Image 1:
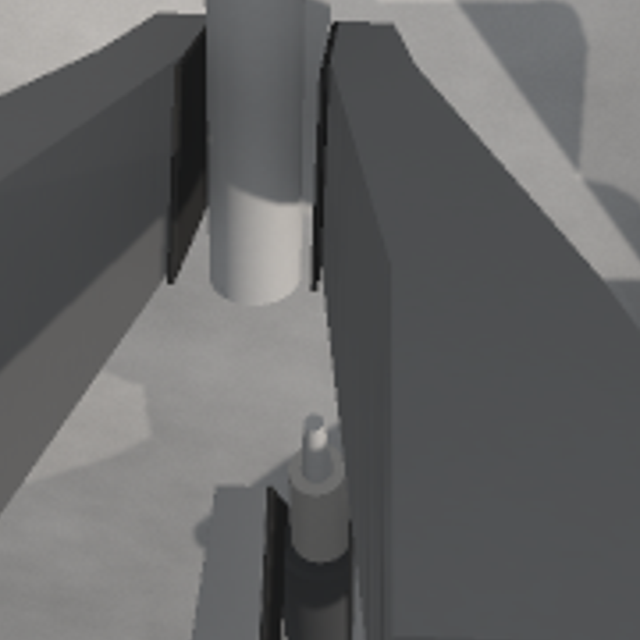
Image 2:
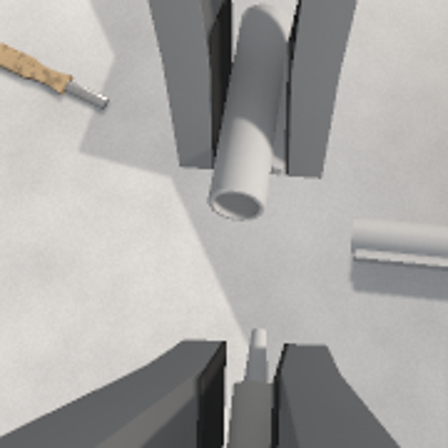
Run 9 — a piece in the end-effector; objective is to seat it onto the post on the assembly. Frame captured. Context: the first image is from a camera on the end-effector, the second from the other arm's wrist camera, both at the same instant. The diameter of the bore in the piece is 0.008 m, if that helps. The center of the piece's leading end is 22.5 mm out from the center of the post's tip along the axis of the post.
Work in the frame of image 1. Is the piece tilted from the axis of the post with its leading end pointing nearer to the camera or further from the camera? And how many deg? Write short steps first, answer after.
If it were straight, the piece would be seen about 40° from end-on
It's seen about 49° from end-on
Its back end leans 49 - 40 = 9° further from the camera, so its leading end points nearer to the camera
So: nearer, 9°

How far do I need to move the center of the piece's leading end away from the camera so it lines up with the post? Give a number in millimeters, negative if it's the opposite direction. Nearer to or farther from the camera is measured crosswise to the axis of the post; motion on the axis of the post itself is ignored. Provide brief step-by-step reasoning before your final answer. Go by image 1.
Image 1: leading end at [255, 275], post at [313, 422]
Image 2: leading end at [236, 206], post at [259, 330]
Let g be the gap along the axis, d the offset away from image 1's camera, and s the offset to the right in image 1
s ≈ -5.0 mm
In image 1 it looks 15.3 mm out along the axis: 0.57 g + 0.82 d + 0.02 s = 15.3
In image 2 it looks 20.7 mm out along the axis: 0.96 g - 0.29 d - 0.02 s = 20.7
Solving: g = 22.4 mm, d = 3.2 mm
So: -3.2

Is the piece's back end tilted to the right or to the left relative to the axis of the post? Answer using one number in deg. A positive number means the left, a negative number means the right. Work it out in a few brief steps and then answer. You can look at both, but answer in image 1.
Leading end at [255, 275]
30 mm back along its center line: [255, 38]
If it were straight, that would be at [234, 66]
The difference has a component of 23.5 px to the right
At about 10.32 px/mm, that's 23.5 / 10.32 = 2.3 mm
Its back end leans asin(2.3 / 30) = 4° that way, so its leading end points to the left
So: -4

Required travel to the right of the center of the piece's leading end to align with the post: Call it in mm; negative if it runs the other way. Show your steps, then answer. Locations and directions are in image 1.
Leading end at [255, 275], post at [313, 422]
Gap along the axis ≈ 22.5 mm
Pushed straight on, it lands at [268, 404]
Its miss has a component of 43.6 px to the left
Scale that way ≈ 8.68 px/mm
Offset = 43.6 / 8.68 = 5.0 mm
So: 5.0

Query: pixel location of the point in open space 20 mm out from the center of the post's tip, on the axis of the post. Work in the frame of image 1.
[305, 308]

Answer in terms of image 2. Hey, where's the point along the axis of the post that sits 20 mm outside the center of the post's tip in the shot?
[266, 215]

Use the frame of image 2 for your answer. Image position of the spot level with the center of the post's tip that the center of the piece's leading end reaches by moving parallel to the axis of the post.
[225, 333]

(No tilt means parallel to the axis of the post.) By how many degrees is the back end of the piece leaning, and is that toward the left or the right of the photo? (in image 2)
4°, toward the right.

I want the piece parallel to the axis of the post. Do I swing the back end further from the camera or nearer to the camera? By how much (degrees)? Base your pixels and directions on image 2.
nearer, 9°

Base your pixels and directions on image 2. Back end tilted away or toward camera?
away
